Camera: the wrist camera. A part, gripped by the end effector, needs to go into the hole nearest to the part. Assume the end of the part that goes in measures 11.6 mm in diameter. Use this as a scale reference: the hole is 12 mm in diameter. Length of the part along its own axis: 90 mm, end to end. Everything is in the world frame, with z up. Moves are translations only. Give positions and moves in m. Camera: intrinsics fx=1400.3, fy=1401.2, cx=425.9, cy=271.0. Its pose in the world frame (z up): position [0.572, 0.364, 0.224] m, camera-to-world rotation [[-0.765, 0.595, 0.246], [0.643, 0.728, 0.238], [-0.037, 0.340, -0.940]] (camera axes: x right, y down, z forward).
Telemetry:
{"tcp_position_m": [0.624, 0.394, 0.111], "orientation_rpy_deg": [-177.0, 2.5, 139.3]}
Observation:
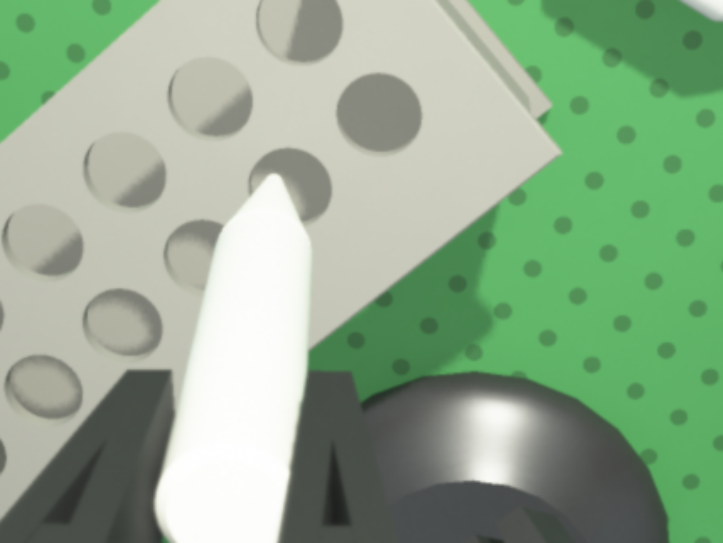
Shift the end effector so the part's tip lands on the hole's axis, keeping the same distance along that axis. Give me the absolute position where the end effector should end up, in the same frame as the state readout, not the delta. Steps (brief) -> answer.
Now at [0.624, 0.394, 0.111]
Move by [0.000, 0.002, 0.000]
x: 0.624 + 0.000 = 0.624
y: 0.394 + 0.002 = 0.396
z: 0.111 + 0.000 = 0.111
Answer: [0.624, 0.396, 0.111]
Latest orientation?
[-177.0, 2.5, 139.3]
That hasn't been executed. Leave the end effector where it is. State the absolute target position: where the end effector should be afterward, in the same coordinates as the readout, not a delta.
[0.624, 0.394, 0.111]
